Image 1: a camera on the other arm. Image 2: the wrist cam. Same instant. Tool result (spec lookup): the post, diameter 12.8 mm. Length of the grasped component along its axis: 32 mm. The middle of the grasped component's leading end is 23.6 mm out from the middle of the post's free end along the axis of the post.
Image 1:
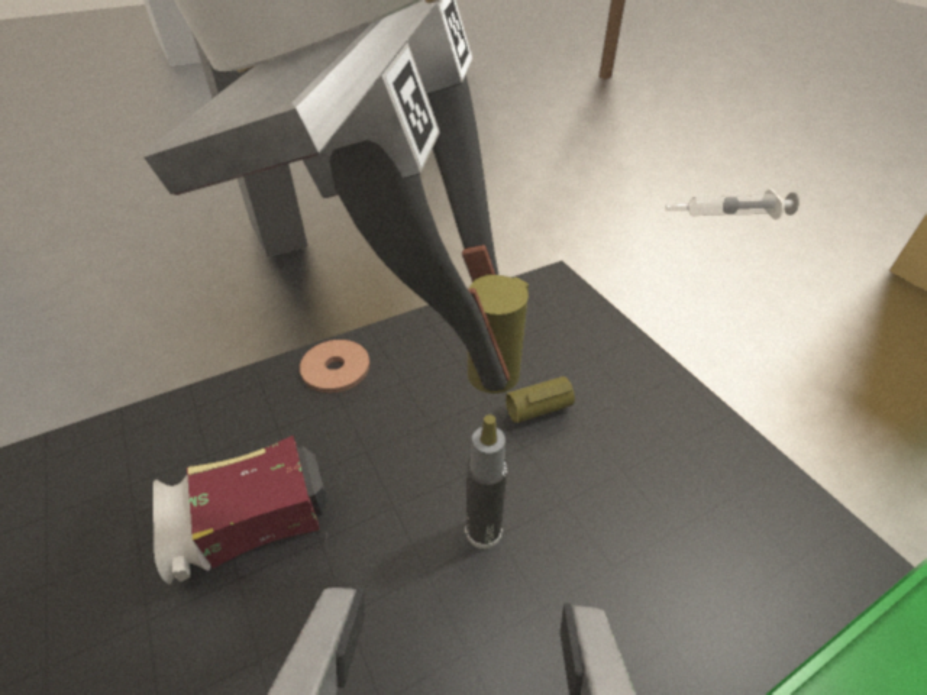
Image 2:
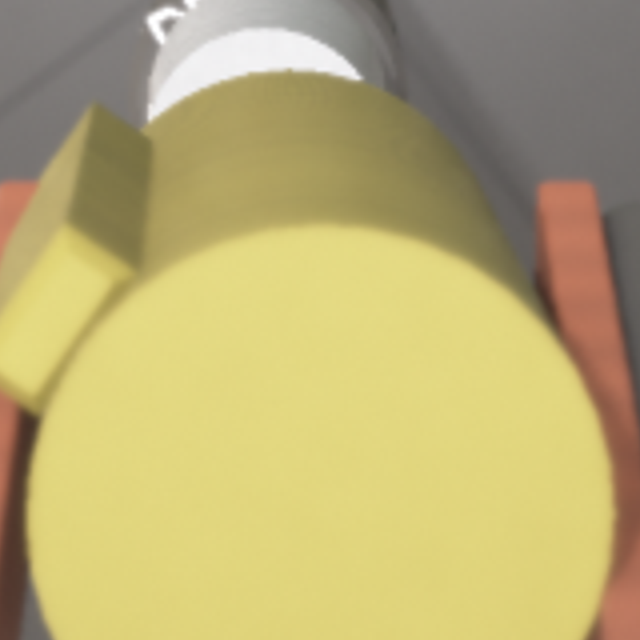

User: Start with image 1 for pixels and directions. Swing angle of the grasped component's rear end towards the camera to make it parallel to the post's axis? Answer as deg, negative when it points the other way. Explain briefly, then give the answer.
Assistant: If it were straight, the grasped component would be seen about 44° from end-on
It's seen about 42° from end-on
Its rear end leans 44 - 42 = 2° towards the camera, so its leading end points away from the camera
Answer: -2
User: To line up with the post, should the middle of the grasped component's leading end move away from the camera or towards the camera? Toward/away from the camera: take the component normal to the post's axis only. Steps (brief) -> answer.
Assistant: Leading end at (493, 374), post at (489, 419)
Gap along the axis ≈ 23.6 mm
Pushed straight on, it lands at (490, 422)
Its miss has a component of 3.0 px towards the camera
Scale that way ≈ 2.31 px/mm
Offset = 3.0 / 2.31 = 1.3 mm
Answer: Away
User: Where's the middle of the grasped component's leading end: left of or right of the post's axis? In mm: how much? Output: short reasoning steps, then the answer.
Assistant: Leading end at (493, 374), post at (489, 419)
Gap along the axis ≈ 23.6 mm
Pushed straight on, it lands at (490, 422)
Its miss has a component of 1.2 px right
Scale that way ≈ 2.95 px/mm
Offset = 1.2 / 2.95 = 0.4 mm
Answer: Right, 0.4 mm
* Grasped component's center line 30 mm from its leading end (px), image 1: (497, 300)
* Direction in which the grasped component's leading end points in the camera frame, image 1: [0.00, 0.69, 0.72]
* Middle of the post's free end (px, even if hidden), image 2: (262, 186)
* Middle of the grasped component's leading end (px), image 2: (289, 280)
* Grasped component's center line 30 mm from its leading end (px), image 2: (318, 495)
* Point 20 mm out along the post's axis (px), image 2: (256, 274)
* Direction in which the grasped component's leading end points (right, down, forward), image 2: [-0.03, -0.04, 1.00]
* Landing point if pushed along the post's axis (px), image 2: (290, 175)
